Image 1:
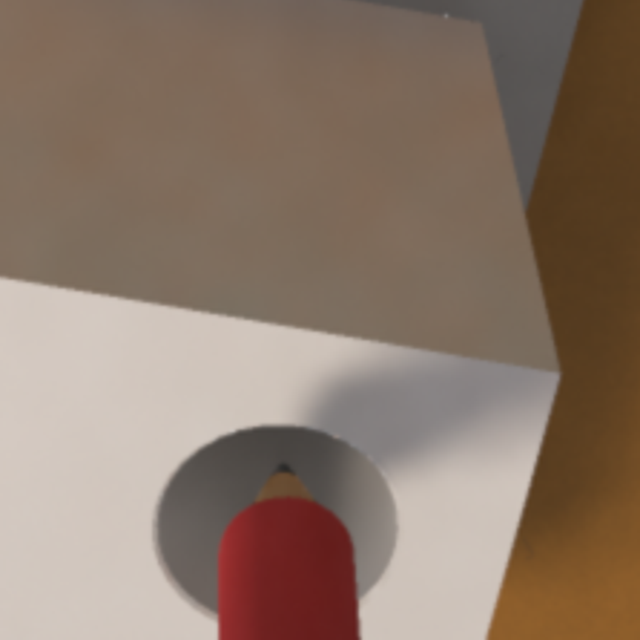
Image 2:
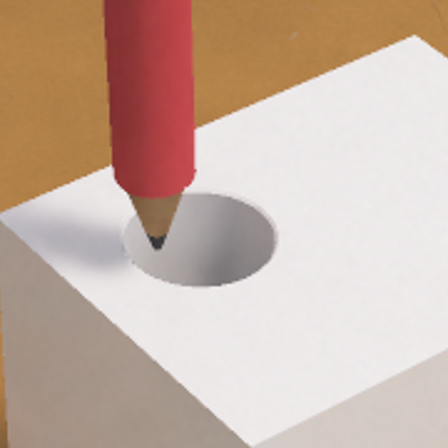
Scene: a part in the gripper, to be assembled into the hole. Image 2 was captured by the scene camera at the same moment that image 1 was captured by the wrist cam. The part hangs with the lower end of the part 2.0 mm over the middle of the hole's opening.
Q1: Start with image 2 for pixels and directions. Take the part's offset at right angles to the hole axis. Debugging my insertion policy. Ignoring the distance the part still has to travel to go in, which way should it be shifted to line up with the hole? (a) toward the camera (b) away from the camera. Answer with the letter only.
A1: b
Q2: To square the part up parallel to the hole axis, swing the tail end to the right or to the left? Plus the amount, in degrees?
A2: right, 2°
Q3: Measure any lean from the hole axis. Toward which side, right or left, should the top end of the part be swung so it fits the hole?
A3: right
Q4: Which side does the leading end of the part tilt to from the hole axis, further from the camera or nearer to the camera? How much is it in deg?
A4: further, 3°
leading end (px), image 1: (283, 468)
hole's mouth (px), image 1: (277, 530)
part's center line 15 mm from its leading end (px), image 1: (287, 595)
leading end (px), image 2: (157, 247)
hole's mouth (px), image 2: (199, 236)
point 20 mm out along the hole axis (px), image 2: (201, 83)
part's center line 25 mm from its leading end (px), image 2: (149, 59)
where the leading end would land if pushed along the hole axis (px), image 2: (157, 262)
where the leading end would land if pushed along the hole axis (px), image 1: (282, 451)
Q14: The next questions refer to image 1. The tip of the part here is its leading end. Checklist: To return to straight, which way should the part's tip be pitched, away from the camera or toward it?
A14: The tip should be pitched 4° toward the camera.
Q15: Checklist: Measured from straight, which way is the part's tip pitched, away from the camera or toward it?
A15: The tip is pitched 4° away from the camera.
